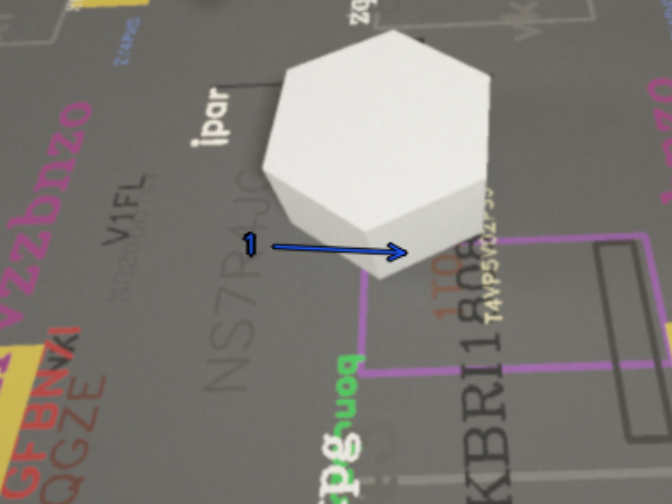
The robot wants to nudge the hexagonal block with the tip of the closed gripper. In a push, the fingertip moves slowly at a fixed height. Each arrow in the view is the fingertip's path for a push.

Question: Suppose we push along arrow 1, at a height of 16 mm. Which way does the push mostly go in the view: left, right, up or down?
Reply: right

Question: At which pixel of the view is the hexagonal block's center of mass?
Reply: [386, 152]

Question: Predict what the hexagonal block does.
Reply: It slides, and turns counterclockwise by about 20° (seen from above).
